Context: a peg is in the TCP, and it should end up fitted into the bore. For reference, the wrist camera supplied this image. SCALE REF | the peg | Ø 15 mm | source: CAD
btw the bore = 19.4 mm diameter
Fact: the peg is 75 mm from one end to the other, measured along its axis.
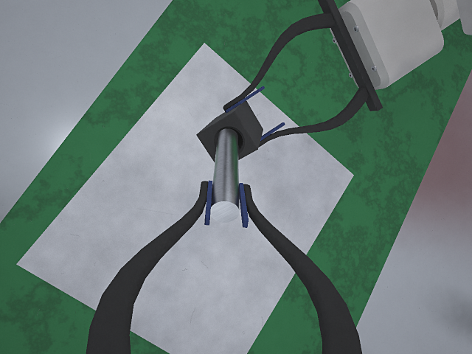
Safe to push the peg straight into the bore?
No. Swing the peg's back end 8 degrees left and 15 degrees up in the image, pivoting on its tip. Move the peg 3.6 mm down in the image. Then slide it straight in.

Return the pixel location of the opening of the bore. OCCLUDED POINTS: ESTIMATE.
(229,141)

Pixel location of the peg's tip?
(227,137)

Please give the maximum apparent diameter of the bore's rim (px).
27

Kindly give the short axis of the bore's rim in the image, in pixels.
25

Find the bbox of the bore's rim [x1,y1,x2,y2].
[216, 128, 242, 154]

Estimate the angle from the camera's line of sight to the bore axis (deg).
18

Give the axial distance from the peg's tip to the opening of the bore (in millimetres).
2.4

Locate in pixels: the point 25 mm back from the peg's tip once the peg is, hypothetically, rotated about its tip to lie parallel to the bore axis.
(220,147)

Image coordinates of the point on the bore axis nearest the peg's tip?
(228,142)

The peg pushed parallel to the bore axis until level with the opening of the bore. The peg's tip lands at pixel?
(228,137)
